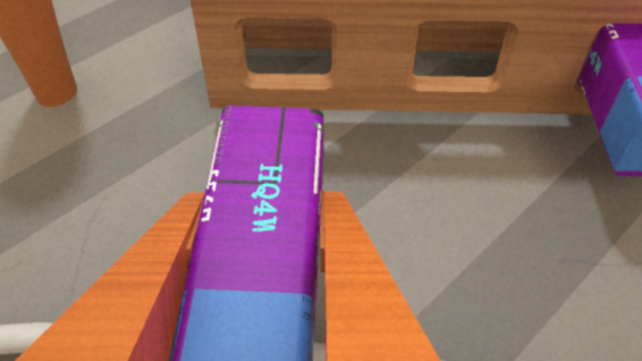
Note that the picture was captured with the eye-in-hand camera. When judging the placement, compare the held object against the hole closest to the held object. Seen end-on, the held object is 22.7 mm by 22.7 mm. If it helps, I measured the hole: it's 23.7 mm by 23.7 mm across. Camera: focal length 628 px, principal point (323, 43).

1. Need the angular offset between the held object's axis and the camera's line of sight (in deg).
52°
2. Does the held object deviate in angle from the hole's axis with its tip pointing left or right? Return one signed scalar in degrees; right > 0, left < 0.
1
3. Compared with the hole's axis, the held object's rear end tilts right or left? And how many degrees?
Left, 1°
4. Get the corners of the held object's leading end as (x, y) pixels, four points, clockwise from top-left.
(221, 105), (323, 108), (323, 170), (231, 166)
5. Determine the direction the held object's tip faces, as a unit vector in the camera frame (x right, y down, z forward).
[0.04, -0.68, 0.73]
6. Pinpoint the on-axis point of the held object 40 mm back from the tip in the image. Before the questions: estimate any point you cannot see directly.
(253, 309)
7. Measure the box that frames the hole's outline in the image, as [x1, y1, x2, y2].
[238, 21, 332, 86]
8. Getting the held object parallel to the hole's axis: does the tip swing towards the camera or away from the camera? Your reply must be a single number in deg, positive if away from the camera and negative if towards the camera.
0
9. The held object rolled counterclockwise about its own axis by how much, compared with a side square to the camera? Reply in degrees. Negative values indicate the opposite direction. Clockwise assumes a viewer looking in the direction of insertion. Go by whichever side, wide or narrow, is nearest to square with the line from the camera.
7
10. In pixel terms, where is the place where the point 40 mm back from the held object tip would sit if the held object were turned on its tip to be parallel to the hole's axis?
(258, 310)
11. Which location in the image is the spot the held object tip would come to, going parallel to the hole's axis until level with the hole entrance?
(282, 55)
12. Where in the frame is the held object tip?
(274, 139)
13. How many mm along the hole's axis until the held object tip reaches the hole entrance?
28 mm
